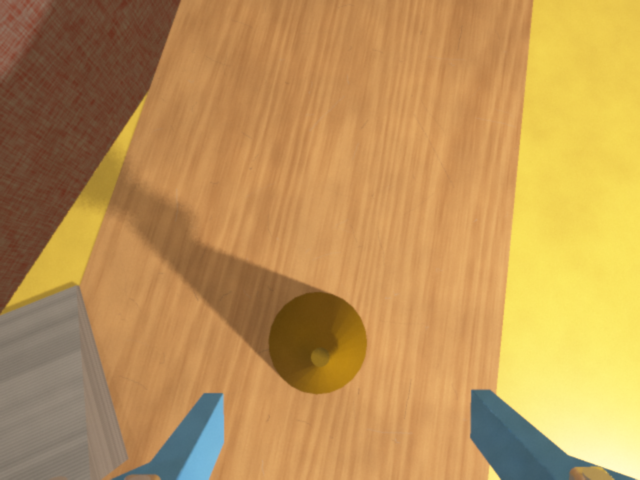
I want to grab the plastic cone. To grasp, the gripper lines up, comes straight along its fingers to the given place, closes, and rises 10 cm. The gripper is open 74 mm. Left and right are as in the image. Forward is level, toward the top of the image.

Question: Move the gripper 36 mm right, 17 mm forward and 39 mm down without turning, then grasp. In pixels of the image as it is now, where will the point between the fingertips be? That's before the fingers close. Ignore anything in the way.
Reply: (424, 345)

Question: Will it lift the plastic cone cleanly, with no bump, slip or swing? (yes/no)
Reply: no
